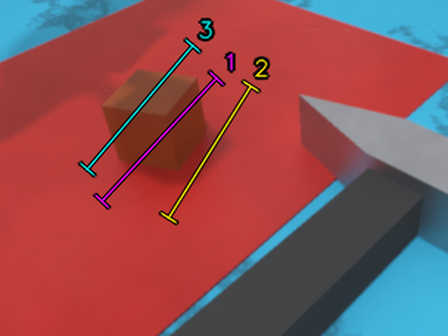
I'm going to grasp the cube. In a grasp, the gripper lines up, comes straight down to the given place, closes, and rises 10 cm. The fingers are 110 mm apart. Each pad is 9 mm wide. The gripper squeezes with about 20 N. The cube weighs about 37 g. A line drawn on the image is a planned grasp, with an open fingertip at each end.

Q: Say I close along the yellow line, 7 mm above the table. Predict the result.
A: The fingers miss it, and close on air.
